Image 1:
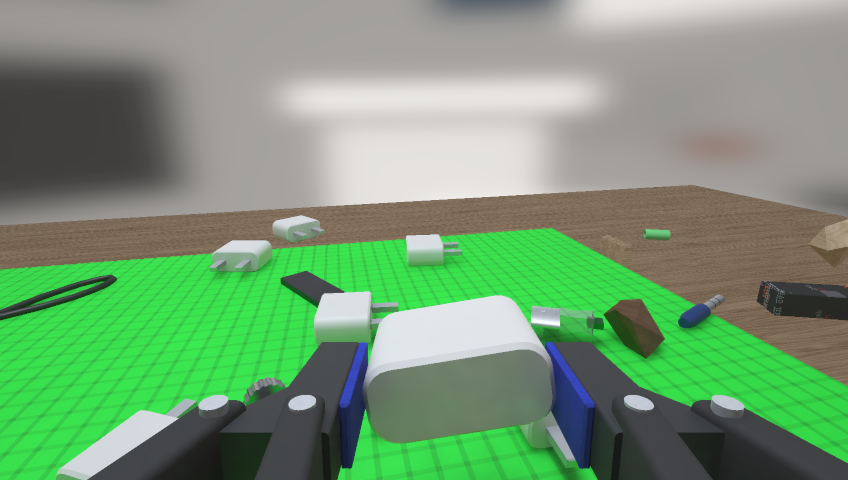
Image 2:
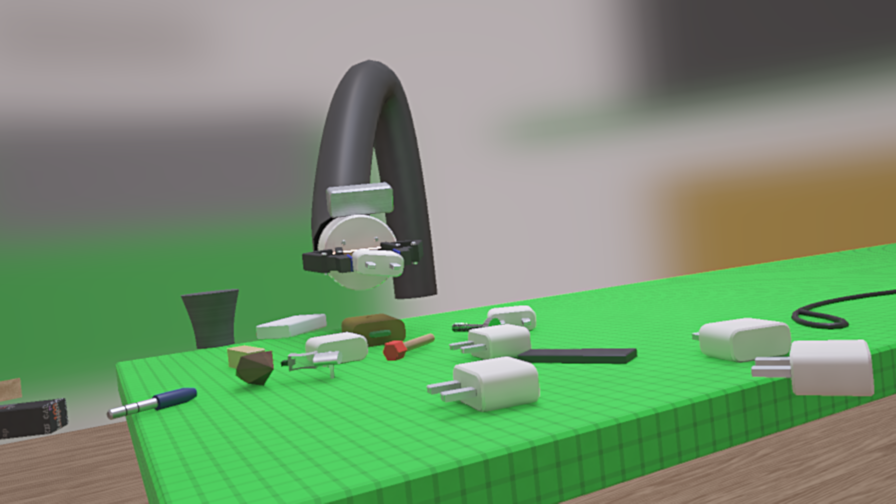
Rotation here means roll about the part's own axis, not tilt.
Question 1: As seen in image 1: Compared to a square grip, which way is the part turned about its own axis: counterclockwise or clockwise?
counterclockwise
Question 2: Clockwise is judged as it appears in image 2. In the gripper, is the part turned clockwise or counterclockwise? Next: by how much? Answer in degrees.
10° clockwise
